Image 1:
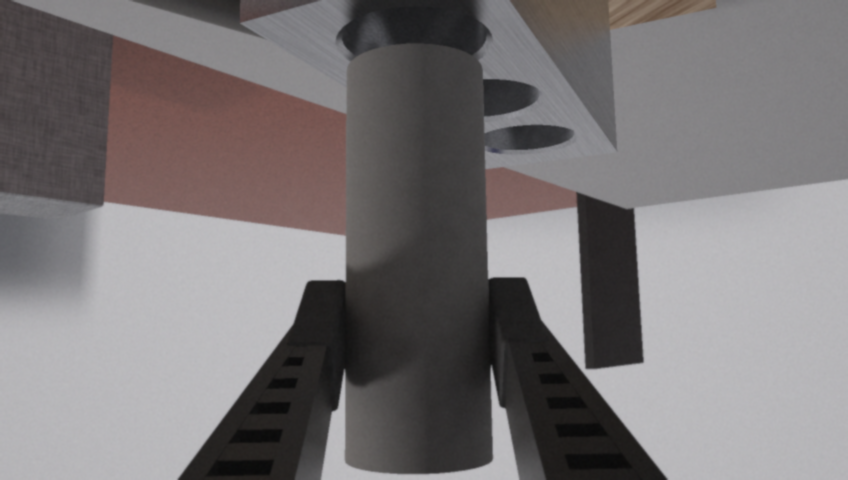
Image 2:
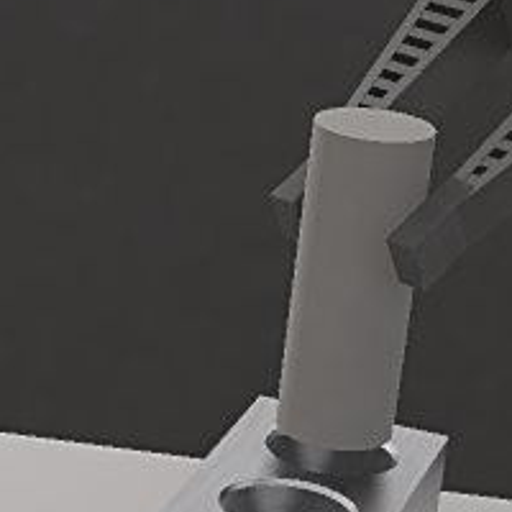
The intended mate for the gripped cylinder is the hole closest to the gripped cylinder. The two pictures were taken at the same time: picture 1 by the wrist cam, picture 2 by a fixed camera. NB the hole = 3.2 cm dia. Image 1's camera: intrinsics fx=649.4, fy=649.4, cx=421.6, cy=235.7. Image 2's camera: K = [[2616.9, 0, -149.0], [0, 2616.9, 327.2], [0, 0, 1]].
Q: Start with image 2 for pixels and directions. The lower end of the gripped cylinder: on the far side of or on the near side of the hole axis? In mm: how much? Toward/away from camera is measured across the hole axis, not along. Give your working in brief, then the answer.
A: Image 2: tip at (333, 427), hole at (332, 449)
Image 1: tip at (414, 73), hole at (414, 45)
Let g be the gap along the axis, d the offset away from image 2's camera, and s the offset to the right in image 2
s ≈ -0.4 mm
In image 2 it looks 5.6 mm out along the axis: 0.92 g + 0.38 d = 5.6
In image 1 it looks 5.9 mm out along the axis: 0.91 g - 0.33 d - 0.26 s = 5.9
Solving: g = 6.2 mm, d = -0.4 mm
=> 0.4 mm to the near side
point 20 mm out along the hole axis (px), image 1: (415, 132)
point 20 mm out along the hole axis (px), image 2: (342, 377)
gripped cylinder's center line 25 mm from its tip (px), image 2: (345, 337)
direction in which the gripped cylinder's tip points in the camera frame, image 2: [-0.06, 0.93, 0.35]
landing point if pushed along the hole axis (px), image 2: (330, 449)
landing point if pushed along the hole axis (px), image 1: (414, 46)
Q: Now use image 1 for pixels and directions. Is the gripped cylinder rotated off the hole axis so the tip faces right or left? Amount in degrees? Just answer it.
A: 0°
